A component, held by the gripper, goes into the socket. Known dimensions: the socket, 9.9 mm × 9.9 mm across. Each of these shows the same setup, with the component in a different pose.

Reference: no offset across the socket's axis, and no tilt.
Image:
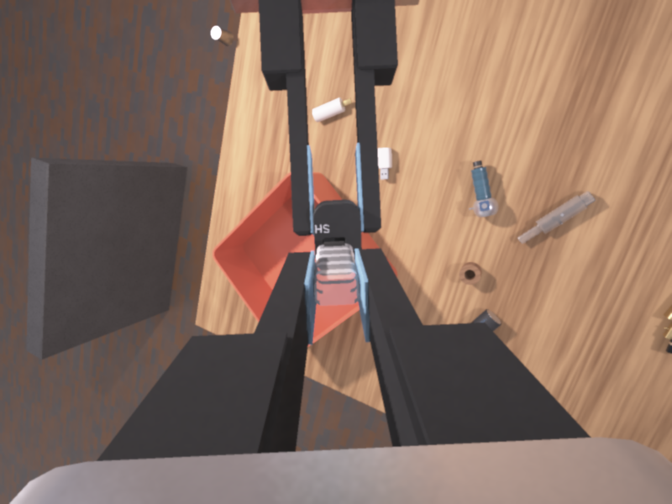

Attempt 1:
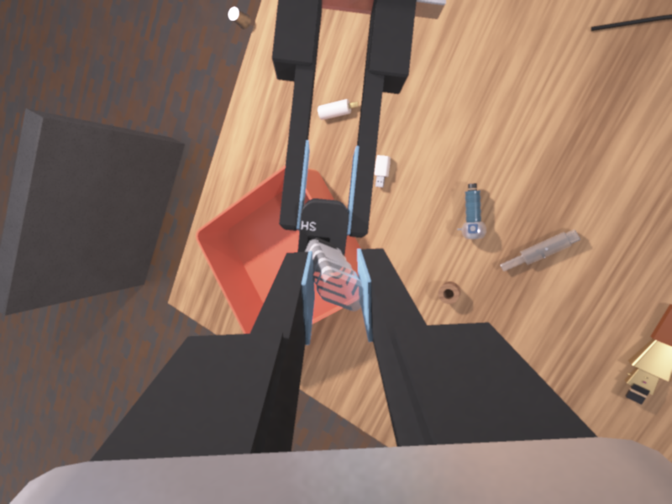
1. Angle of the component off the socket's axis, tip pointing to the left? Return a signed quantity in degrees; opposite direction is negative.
+8
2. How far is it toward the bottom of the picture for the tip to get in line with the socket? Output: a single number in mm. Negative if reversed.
-0.3
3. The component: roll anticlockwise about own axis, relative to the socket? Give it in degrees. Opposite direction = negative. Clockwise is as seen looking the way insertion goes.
-18

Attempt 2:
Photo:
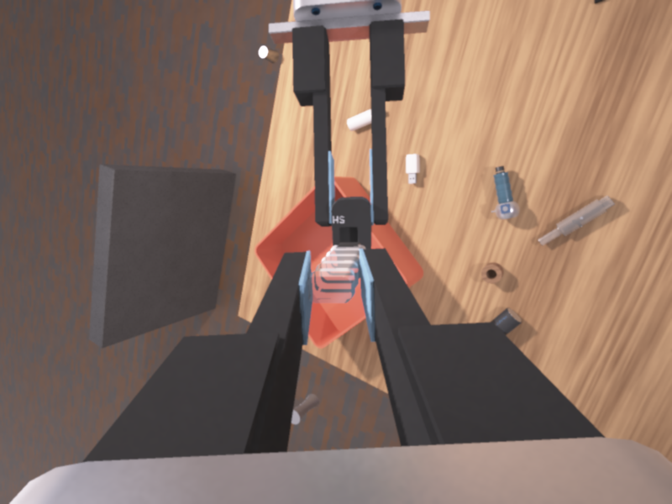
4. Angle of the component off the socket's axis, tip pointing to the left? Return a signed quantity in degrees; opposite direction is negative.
-3
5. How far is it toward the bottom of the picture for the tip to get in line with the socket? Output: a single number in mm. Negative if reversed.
+0.8
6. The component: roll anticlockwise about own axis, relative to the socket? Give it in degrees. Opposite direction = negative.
0

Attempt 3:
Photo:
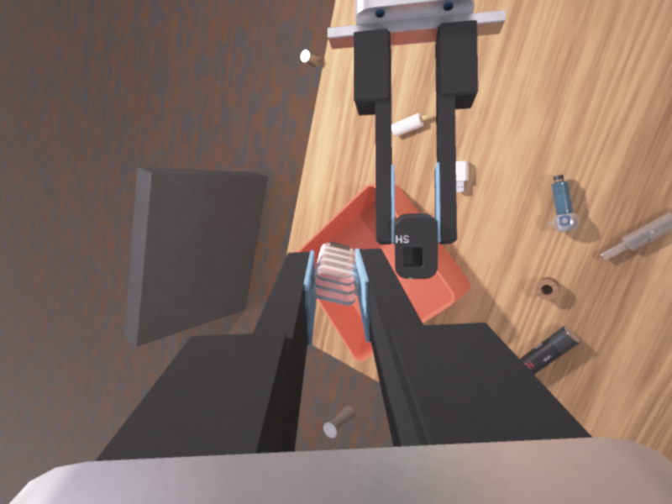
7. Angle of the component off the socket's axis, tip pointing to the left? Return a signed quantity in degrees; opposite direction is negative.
+8
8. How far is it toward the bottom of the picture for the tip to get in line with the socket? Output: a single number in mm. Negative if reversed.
+7.4
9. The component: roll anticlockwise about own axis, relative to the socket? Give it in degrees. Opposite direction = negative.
-16

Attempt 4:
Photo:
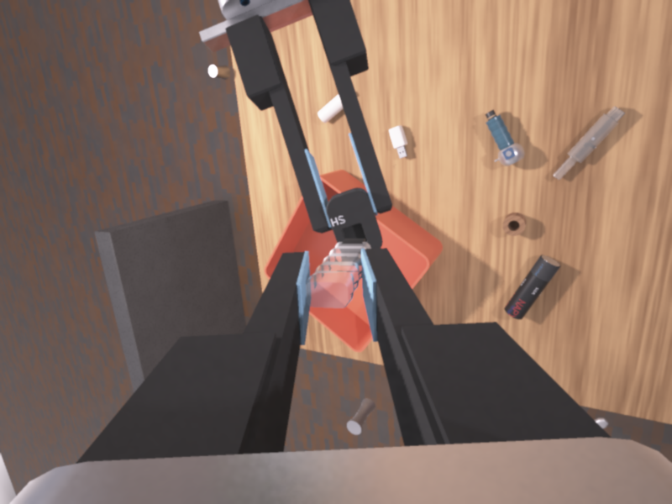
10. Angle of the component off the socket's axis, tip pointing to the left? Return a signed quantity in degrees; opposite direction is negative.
-9
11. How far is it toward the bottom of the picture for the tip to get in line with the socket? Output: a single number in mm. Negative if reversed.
-1.8
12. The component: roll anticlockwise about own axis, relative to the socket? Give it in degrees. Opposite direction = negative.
-17

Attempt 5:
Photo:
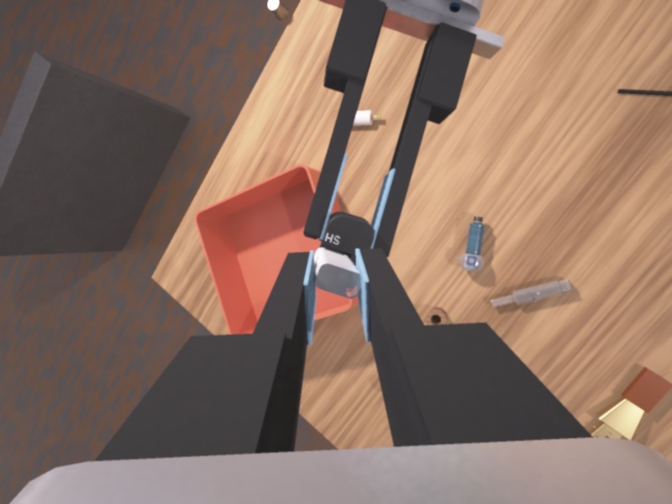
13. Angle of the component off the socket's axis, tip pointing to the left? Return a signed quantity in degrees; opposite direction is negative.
+3
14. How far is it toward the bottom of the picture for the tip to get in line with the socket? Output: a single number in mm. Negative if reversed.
+1.5
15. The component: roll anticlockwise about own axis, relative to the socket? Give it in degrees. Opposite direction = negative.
-2

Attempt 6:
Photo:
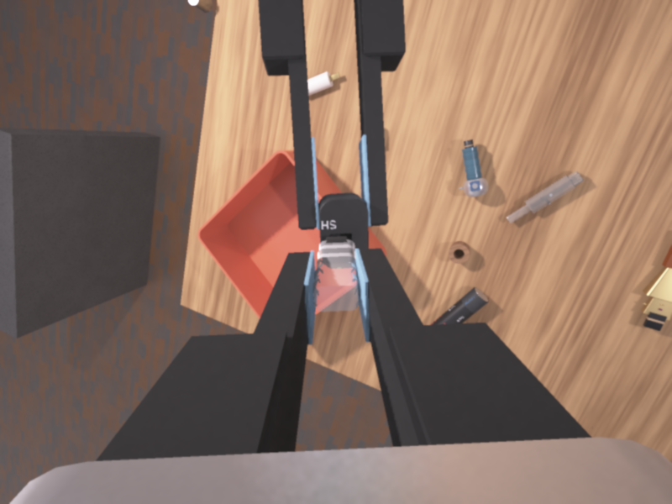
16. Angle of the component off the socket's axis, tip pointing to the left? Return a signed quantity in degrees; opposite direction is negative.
-4
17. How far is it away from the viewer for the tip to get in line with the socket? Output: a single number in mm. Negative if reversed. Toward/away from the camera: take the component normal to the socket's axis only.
+0.6
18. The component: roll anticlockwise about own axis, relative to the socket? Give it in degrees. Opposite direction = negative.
0
